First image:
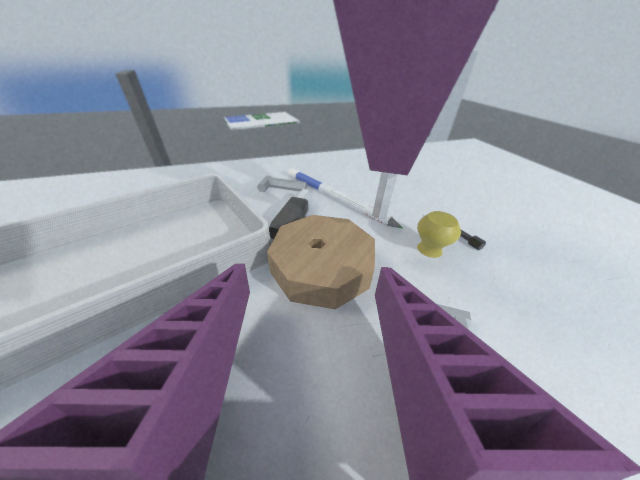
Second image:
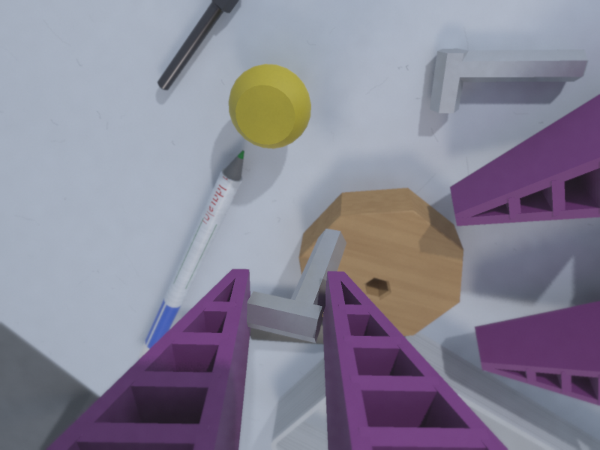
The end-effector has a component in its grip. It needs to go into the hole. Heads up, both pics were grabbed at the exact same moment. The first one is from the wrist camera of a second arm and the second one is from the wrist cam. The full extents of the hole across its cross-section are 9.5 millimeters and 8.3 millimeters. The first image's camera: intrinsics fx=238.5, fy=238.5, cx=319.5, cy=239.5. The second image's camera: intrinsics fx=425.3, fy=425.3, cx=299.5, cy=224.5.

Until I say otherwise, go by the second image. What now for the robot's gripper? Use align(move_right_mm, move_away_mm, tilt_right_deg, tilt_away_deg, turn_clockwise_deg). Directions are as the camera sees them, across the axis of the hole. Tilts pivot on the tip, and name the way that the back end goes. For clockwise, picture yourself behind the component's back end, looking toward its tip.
align(14.8, 32.0, 10, 1, 13)
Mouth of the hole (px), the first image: (317, 242)
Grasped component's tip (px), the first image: (379, 216)
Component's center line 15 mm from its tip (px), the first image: (385, 190)
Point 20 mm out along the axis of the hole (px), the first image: (317, 213)
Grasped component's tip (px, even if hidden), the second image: (332, 239)
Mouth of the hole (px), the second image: (376, 289)
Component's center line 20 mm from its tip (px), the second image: (317, 277)
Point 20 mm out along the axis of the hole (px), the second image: (379, 327)
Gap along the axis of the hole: 14.4 mm
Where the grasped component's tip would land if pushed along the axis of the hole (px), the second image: (334, 216)
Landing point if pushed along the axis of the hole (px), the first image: (375, 236)
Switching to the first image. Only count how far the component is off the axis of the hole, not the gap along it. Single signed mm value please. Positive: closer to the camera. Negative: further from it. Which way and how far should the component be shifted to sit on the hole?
12.1
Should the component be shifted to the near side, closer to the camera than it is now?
Yes
